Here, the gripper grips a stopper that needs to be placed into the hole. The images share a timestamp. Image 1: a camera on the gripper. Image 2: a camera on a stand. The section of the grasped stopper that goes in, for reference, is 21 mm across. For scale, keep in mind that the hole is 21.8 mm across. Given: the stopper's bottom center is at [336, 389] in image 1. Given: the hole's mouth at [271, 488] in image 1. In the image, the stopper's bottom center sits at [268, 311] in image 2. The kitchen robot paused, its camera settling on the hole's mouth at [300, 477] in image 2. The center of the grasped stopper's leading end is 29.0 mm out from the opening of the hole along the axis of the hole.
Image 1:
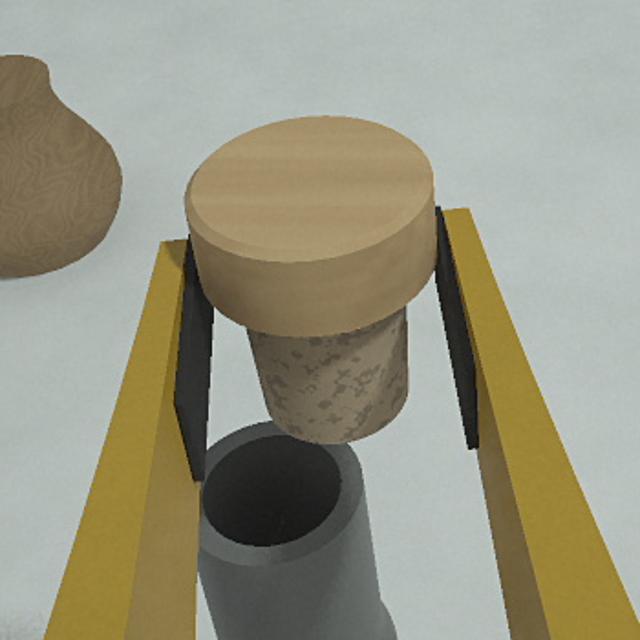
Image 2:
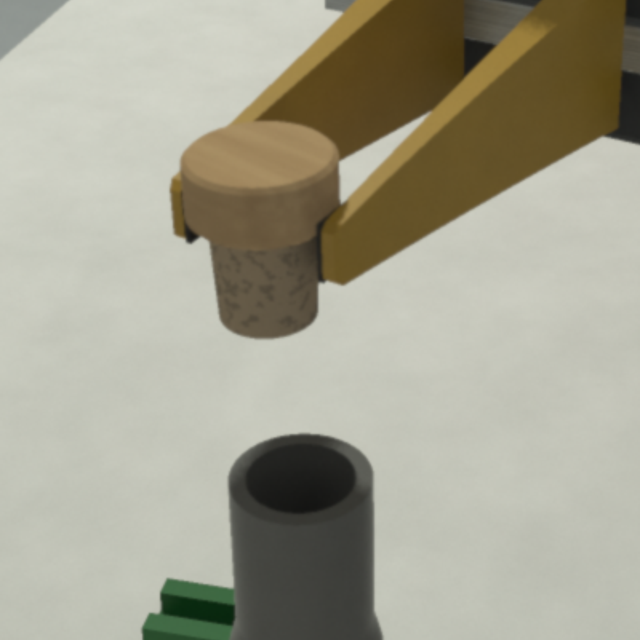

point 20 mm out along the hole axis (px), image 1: [252, 397]
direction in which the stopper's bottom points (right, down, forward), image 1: [0.07, 0.82, 0.57]
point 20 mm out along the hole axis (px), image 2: [298, 393]
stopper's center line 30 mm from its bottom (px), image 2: [260, 175]
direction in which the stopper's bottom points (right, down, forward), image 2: [0.01, 0.88, 0.48]
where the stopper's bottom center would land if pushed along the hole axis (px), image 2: [273, 431]
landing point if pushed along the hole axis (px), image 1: [358, 528]
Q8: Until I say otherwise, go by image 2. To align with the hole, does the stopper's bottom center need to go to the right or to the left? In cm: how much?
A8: right, 0.5 cm
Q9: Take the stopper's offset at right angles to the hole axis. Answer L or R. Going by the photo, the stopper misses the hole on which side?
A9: L
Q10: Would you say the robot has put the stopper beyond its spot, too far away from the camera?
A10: Yes
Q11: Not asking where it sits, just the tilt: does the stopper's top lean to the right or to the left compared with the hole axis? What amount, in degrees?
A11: left, 0.9°
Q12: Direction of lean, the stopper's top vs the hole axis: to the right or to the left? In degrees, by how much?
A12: left, 0.9°
